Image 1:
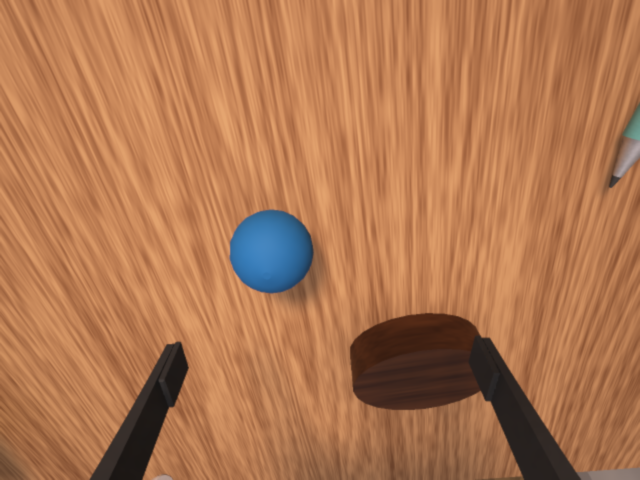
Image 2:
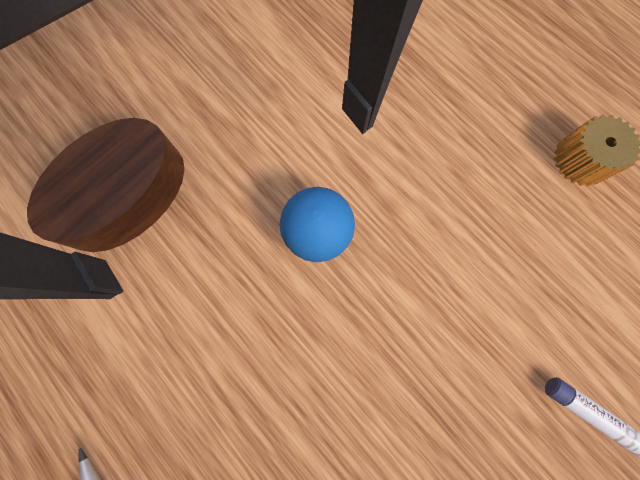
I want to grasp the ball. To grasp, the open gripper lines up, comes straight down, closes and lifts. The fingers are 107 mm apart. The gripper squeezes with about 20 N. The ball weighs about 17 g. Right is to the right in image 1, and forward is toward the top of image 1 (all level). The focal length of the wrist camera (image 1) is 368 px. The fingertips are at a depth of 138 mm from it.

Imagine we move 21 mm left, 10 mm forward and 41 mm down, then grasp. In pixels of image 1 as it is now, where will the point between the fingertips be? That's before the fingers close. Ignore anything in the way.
(280, 266)

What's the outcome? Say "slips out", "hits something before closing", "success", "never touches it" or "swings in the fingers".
success

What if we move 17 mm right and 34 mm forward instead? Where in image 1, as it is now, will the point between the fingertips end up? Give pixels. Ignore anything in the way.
(380, 278)

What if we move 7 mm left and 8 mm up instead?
(308, 368)

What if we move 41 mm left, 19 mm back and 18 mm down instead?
(233, 350)

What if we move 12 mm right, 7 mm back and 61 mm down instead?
(348, 272)

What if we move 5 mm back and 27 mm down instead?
(326, 312)

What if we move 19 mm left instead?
(275, 351)

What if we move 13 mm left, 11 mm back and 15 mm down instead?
(295, 342)

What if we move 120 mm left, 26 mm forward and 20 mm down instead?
(16, 264)
